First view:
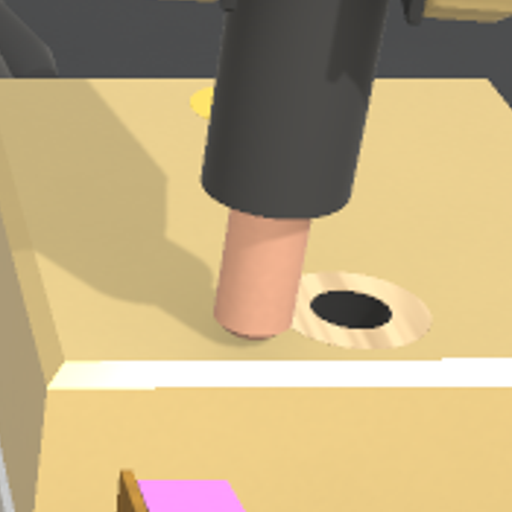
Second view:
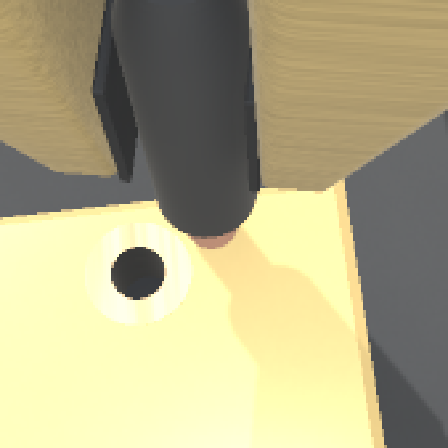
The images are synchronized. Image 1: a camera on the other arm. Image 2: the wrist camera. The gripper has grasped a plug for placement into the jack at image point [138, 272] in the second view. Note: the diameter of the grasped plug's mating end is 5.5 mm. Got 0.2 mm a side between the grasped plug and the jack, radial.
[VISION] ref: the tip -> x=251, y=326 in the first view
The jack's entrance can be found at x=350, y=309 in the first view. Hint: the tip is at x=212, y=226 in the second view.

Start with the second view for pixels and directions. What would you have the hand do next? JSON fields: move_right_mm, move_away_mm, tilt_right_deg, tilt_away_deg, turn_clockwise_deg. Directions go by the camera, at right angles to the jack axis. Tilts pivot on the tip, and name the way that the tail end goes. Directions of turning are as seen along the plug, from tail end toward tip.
{"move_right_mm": -8.8, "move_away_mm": -2.6, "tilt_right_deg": 0, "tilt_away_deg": 0, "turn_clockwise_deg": 0}
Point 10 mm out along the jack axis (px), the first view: x=376, y=185
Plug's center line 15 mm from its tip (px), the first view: x=284, y=131
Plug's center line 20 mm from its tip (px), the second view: x=201, y=153
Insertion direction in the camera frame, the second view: [-0.01, 0.39, 0.92]
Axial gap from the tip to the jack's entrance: 0.9 mm
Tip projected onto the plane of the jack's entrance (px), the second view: x=212, y=229
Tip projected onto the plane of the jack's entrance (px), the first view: x=249, y=337

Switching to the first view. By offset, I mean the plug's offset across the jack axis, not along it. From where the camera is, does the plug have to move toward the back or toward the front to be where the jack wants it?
back

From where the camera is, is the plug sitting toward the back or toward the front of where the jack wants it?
front

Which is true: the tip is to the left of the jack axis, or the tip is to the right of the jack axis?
Left

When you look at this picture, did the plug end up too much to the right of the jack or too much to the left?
left
